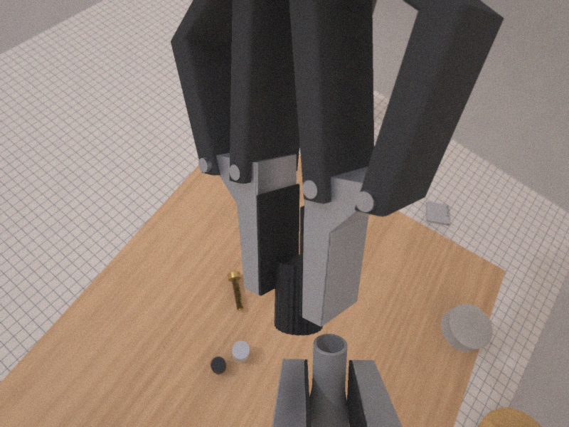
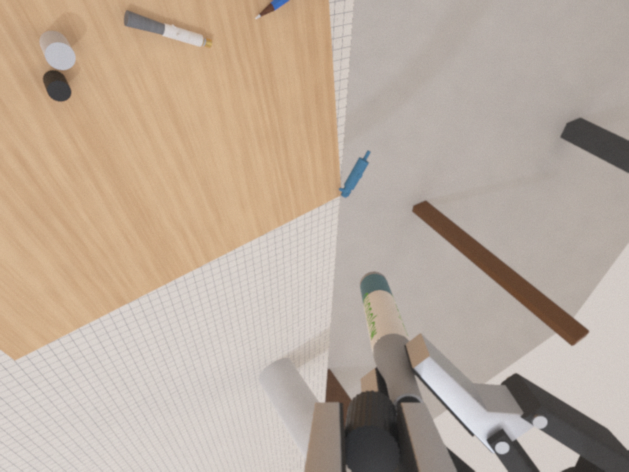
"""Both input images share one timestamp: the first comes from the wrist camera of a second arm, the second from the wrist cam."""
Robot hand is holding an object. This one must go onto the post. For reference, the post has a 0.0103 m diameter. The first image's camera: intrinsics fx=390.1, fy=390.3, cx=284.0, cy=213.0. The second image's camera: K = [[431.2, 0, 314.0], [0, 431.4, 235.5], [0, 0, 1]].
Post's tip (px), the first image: (330, 343)
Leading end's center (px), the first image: (298, 325)
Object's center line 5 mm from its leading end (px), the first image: (299, 309)
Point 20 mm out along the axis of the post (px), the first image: (332, 284)
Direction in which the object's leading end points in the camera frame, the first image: [-0.02, 0.99, 0.12]
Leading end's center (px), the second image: (372, 413)
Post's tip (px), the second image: (408, 407)
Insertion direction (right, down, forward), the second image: [0.03, -0.25, 0.97]
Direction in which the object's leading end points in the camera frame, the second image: [0.15, -0.09, 0.98]
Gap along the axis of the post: 2 mm
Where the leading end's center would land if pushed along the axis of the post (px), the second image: (371, 410)
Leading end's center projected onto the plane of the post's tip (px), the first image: (298, 329)
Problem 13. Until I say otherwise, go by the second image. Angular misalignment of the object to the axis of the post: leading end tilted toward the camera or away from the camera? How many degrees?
Away, 11 deg
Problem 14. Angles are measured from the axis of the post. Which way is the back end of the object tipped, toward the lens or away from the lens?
Toward the lens
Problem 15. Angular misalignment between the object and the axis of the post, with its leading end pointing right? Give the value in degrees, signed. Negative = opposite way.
5
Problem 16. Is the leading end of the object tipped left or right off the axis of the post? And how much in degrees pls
Right, 5 deg
